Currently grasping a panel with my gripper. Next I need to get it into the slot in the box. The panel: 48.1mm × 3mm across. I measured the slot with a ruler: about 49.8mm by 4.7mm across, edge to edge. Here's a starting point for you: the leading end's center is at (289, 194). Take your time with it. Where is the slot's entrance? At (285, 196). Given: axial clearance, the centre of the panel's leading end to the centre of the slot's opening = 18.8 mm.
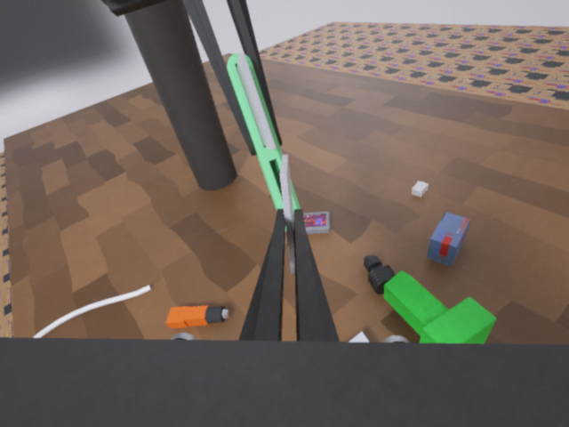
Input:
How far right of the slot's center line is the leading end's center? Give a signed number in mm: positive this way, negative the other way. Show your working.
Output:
Leading end at (289, 194), slot at (285, 196)
Gap along the axis ≈ 18.8 mm
Pushed straight in, it lands at (284, 188)
Its miss has a component of 0.8 px left
Scale that way ≈ 1.51 px/mm
Offset = 0.8 / 1.51 = 0.5 mm
So: -0.5
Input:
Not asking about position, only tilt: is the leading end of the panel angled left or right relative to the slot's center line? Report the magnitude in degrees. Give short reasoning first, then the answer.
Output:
Leading end at (289, 194)
50 mm back along its center line: (289, 226)
If it were straight, that would be at (309, 219)
The difference has a component of 19.7 px left
At about 2.21 px/mm, that's 19.7 / 2.21 = 8.9 mm
Its tail end leans asin(8.9 / 50) = 10° that way, so its leading end points right
So: right, 10°
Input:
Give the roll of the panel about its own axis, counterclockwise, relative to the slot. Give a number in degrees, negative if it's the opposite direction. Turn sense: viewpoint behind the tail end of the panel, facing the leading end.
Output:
-12
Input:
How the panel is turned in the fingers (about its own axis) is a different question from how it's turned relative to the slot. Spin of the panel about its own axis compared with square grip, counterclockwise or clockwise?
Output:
counterclockwise
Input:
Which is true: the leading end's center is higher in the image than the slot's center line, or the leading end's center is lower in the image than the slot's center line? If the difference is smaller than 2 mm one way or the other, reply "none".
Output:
higher
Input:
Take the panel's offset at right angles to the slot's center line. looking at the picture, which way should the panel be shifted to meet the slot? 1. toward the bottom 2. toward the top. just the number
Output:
1
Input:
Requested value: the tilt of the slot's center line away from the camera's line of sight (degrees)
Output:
16°
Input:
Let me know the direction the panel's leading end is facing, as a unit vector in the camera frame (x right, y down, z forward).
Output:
[0.02, -0.34, 0.94]
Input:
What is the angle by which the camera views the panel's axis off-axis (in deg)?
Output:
16°
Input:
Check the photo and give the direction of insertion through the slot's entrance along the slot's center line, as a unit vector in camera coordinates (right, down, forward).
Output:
[-0.16, -0.28, 0.95]
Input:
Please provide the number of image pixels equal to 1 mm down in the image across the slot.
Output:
1.5
